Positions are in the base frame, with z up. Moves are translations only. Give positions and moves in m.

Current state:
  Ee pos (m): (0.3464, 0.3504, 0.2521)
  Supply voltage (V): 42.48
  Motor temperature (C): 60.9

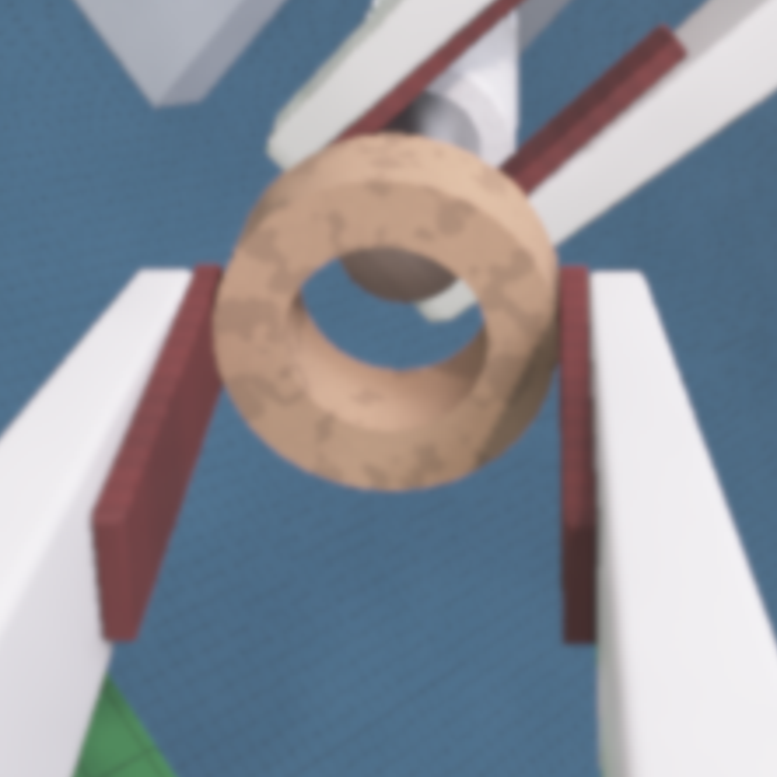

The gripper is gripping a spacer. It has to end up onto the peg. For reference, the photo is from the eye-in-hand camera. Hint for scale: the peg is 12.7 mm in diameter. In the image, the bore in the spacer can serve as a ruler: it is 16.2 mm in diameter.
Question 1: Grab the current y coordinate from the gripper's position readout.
0.3504
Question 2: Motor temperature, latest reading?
60.9 C
